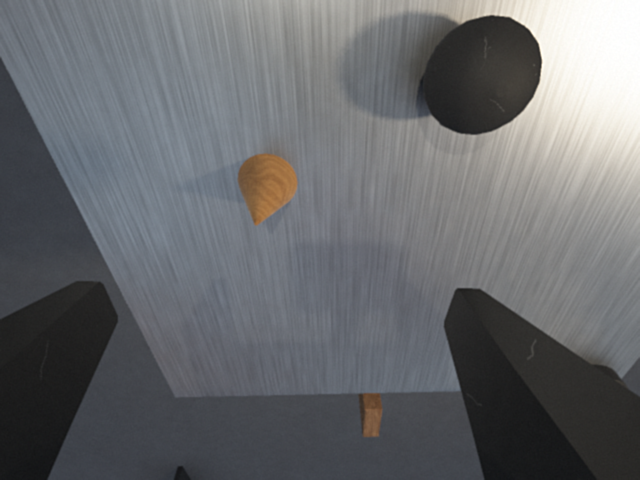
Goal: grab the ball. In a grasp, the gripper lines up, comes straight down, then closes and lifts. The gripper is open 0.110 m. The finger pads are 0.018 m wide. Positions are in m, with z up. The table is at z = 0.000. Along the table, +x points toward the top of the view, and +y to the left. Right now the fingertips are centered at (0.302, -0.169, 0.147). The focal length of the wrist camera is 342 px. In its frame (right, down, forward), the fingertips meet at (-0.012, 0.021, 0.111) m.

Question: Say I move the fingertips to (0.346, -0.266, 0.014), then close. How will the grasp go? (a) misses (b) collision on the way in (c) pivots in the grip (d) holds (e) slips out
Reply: d
